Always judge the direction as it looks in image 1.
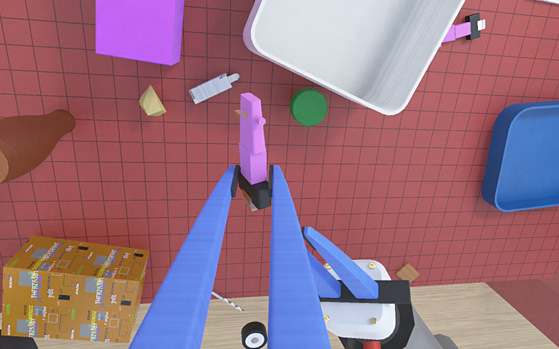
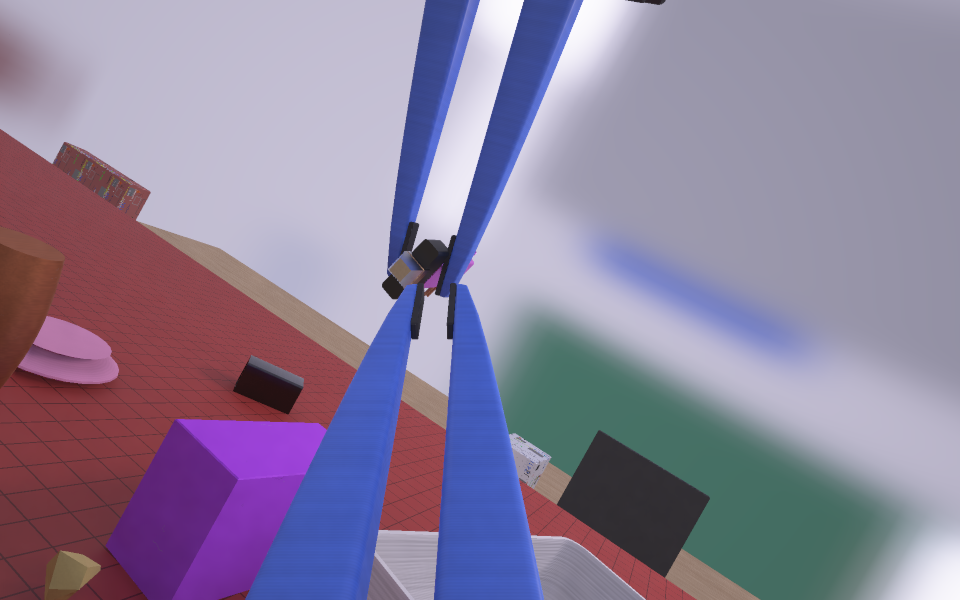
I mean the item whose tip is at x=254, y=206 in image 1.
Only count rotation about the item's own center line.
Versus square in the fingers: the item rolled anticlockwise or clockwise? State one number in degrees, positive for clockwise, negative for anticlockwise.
-30

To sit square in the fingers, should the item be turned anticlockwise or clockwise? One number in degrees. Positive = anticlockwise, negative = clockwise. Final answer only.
-30
